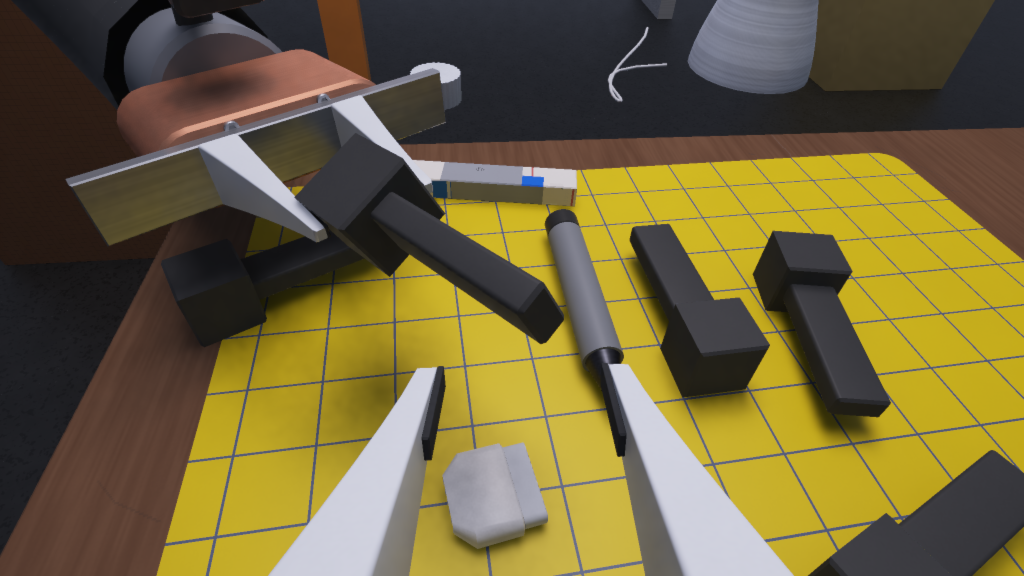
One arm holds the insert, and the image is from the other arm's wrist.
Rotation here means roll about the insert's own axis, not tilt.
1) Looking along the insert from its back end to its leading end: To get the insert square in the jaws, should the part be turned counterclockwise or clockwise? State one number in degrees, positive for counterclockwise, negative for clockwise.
26
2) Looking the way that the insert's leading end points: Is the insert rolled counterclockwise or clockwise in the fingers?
Clockwise
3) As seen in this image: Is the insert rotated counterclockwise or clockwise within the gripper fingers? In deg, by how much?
Counterclockwise, 26 degrees
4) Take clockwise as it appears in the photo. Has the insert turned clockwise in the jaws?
No
